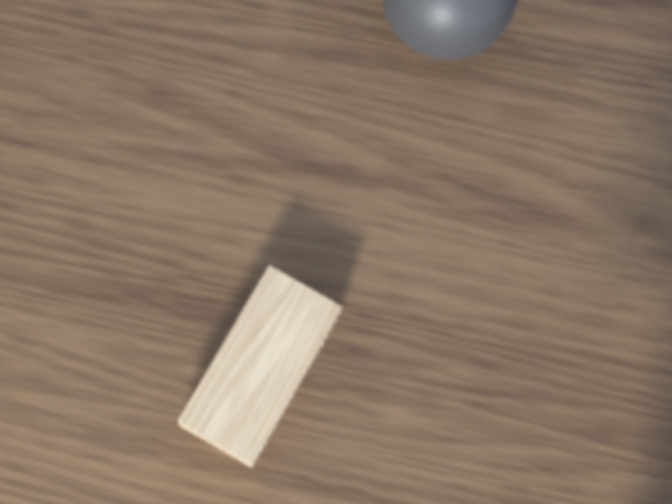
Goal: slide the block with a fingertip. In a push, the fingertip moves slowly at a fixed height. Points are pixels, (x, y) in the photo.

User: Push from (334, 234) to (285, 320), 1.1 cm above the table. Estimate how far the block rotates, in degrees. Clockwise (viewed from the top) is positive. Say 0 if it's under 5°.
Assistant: 0
